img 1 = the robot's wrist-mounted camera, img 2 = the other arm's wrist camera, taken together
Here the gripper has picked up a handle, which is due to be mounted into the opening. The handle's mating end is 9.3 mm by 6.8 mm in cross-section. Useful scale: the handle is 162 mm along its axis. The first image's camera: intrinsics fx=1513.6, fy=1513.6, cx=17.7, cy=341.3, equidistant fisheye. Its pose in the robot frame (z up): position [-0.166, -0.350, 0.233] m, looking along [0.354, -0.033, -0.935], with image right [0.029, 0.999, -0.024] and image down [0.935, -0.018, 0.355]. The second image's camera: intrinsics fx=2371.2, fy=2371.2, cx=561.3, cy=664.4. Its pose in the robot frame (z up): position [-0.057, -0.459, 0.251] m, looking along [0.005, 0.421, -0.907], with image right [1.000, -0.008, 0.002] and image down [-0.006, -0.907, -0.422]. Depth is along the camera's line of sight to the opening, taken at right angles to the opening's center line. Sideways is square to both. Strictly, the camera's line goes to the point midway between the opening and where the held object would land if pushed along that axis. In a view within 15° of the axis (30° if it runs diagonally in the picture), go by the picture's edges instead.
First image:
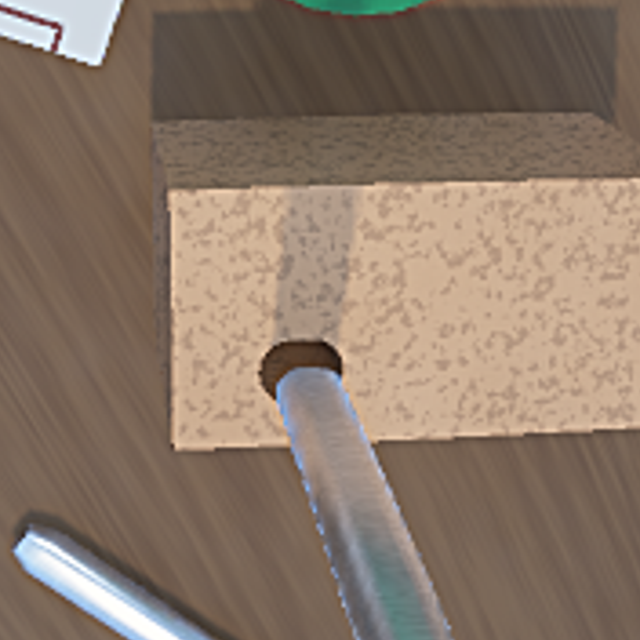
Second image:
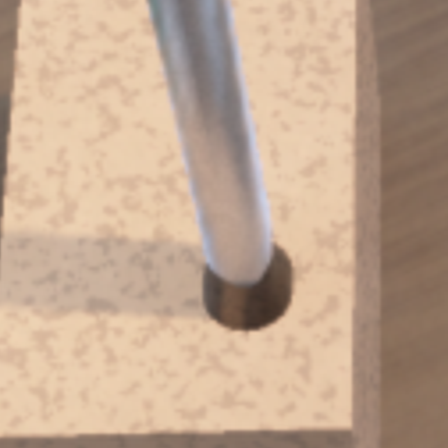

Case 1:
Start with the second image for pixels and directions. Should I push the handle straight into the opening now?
Yes. It's lined up and straight, so guide it straight in.
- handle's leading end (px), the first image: [305, 381]
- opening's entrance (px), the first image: [301, 371]
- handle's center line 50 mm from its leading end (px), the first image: [375, 560]
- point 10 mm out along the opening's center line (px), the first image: [312, 400]
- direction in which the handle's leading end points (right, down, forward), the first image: [0.02, -0.35, 0.93]
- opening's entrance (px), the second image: [247, 283]
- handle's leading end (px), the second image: [243, 264]
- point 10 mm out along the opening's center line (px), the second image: [236, 227]
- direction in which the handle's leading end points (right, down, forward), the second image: [0.00, 0.42, 0.91]
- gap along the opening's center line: 3.5 mm
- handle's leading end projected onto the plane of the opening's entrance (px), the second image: [247, 283]
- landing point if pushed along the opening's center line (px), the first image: [301, 371]
